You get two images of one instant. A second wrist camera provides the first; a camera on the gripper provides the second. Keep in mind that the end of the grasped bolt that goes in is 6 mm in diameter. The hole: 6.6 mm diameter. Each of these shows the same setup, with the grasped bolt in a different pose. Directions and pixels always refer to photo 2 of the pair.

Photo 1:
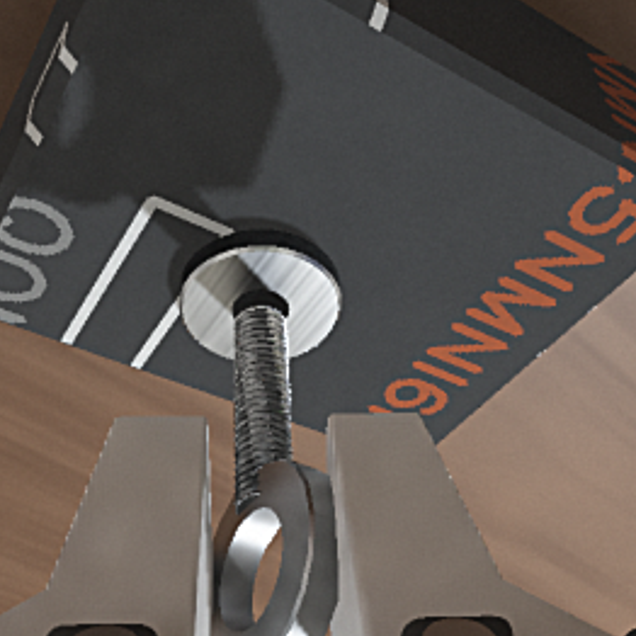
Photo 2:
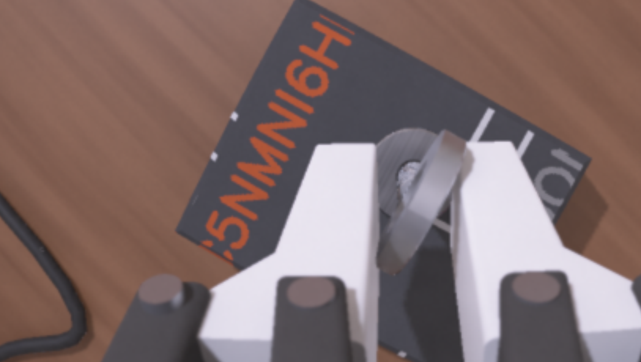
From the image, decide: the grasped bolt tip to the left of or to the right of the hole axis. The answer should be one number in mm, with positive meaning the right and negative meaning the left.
0.1

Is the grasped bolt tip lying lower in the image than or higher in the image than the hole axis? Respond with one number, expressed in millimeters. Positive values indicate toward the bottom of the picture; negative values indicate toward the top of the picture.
0.0
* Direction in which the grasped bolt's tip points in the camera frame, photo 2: [-0.03, -0.08, 1.00]
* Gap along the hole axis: 2.0 mm

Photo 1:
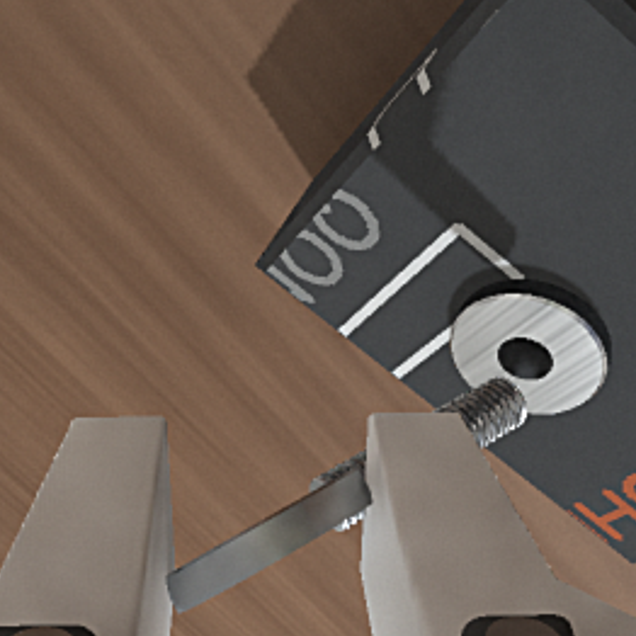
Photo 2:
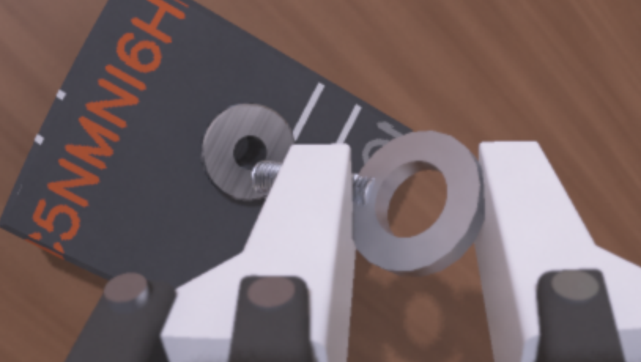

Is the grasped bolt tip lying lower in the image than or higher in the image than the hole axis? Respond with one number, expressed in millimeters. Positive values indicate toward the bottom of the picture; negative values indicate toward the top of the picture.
3.3
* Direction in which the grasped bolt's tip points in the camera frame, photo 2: [-0.84, -0.10, 0.54]
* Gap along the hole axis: 10.3 mm

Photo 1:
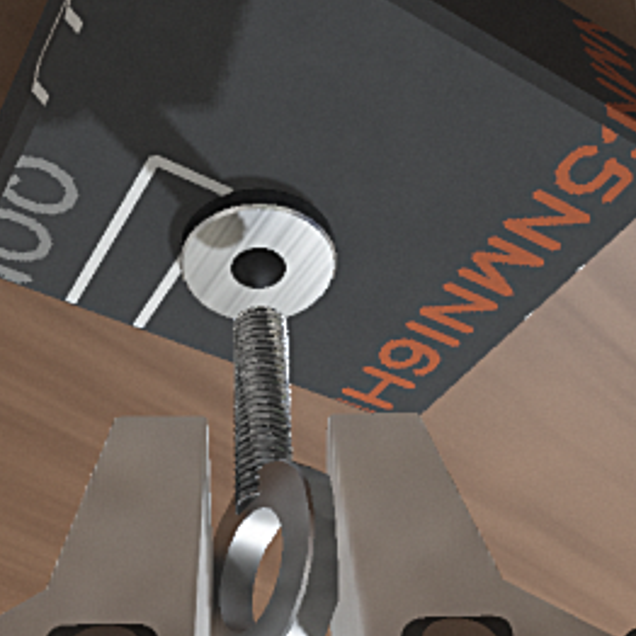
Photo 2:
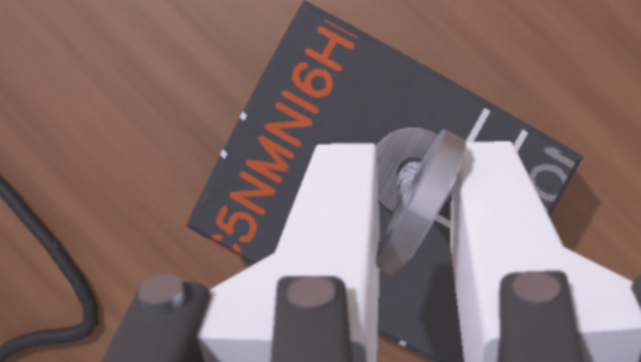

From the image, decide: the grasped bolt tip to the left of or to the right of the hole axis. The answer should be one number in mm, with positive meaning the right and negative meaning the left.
0.0

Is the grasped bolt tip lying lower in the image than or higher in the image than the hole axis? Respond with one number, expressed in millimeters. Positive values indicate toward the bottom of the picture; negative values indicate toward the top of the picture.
-0.1
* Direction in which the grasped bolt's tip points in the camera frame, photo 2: [-0.03, -0.08, 1.00]
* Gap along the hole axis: 8.8 mm

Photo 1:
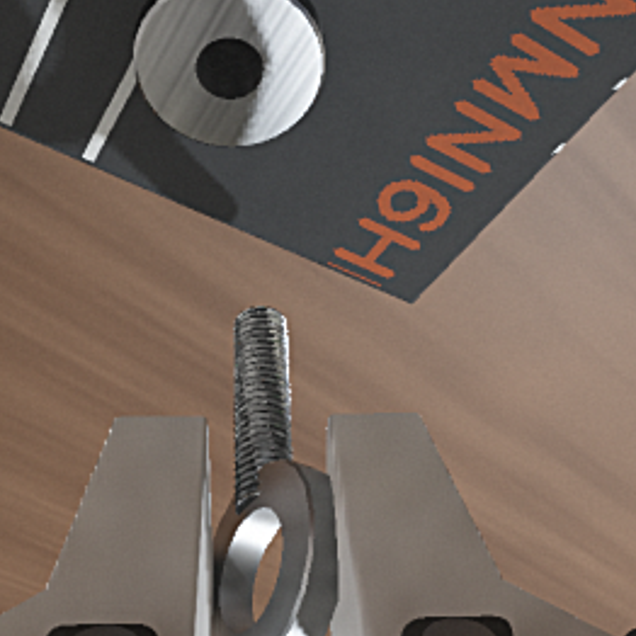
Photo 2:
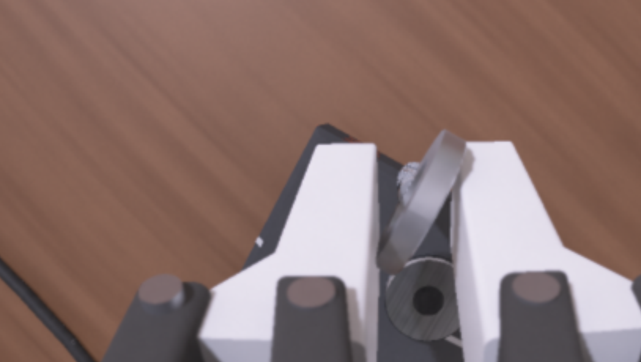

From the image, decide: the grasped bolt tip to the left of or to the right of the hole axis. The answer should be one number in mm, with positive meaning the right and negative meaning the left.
-3.1

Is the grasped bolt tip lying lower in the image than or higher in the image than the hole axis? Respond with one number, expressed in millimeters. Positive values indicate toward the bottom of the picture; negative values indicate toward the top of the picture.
-26.5
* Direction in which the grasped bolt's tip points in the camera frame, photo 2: [-0.03, -0.08, 1.00]
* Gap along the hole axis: 8.0 mm

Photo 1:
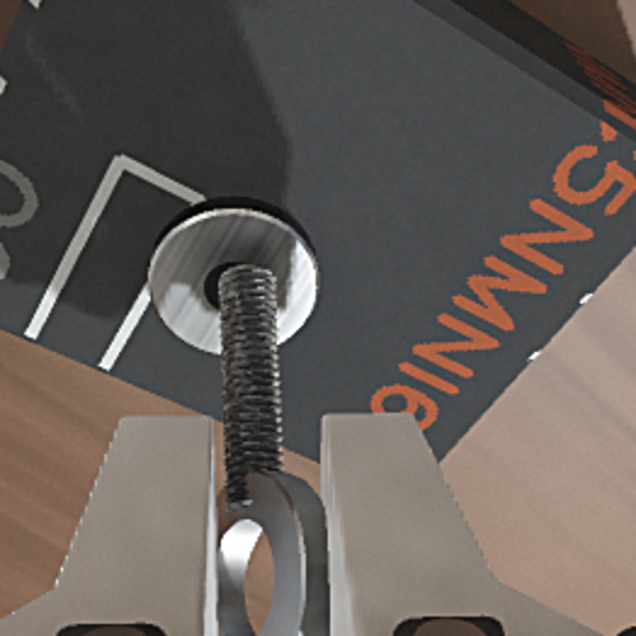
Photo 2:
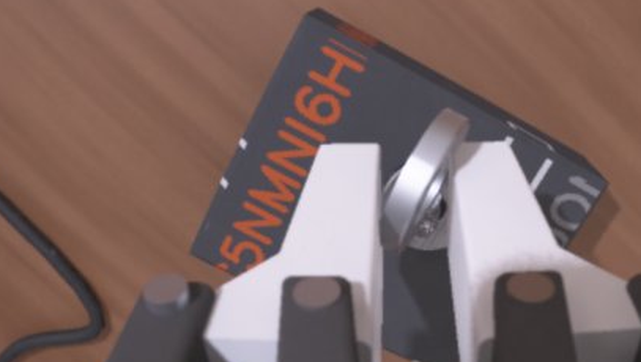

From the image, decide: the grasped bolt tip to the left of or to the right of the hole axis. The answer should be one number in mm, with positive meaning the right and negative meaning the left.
-1.6

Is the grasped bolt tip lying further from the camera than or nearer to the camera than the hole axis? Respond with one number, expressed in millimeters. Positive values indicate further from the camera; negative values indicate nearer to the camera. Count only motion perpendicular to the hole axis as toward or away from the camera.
2.2
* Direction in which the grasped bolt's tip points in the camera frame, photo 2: [-0.01, 0.27, 0.96]
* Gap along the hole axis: 1.6 mm

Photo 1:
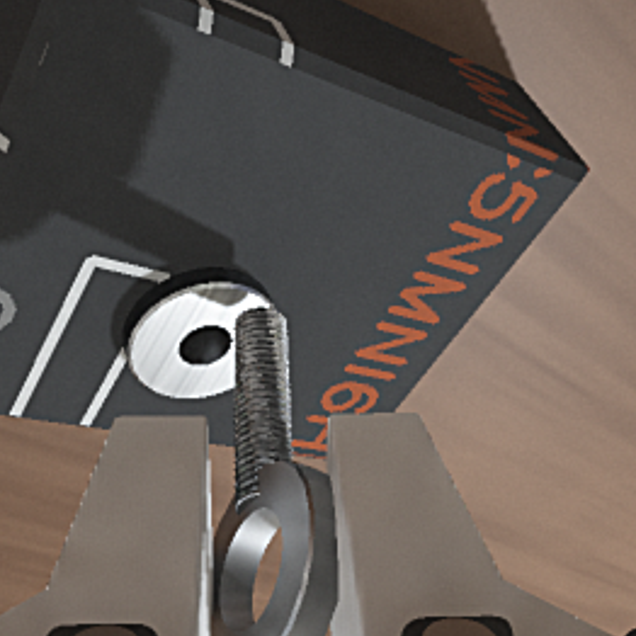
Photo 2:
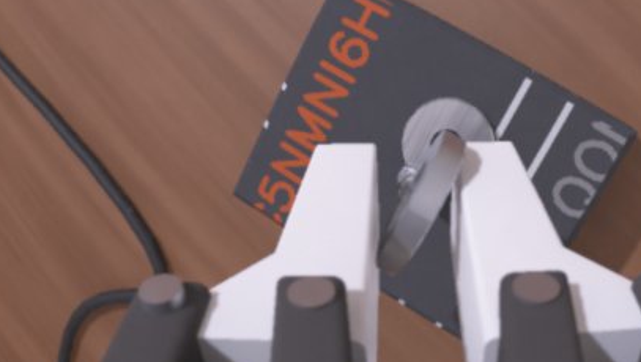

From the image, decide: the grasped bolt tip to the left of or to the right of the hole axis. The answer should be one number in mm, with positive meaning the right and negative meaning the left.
-5.5

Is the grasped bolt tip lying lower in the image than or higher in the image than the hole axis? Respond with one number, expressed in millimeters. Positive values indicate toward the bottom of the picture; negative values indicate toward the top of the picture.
5.7
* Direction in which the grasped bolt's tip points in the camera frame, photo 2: [-0.03, -0.08, 1.00]
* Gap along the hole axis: 3.8 mm
